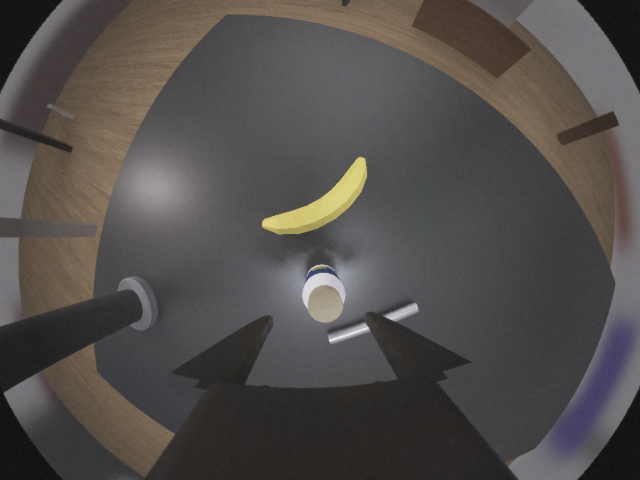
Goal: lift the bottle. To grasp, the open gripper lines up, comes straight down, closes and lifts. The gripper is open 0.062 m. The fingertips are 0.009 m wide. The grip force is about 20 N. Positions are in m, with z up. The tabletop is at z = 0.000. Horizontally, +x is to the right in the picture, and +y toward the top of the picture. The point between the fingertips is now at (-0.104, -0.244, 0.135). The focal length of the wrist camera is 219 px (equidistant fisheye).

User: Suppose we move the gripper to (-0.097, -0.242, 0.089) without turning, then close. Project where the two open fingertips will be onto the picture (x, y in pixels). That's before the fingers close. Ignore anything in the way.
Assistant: (290, 300) and (361, 297)

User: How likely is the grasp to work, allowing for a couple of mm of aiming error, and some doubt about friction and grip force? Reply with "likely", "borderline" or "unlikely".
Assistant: likely

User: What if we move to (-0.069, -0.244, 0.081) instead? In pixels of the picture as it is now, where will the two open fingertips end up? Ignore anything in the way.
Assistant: (322, 299) and (388, 295)

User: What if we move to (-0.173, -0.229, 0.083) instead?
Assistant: (213, 281) and (275, 282)

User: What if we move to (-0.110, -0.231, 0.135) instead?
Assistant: (263, 303) and (356, 300)

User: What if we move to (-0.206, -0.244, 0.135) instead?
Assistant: (155, 307) and (218, 314)
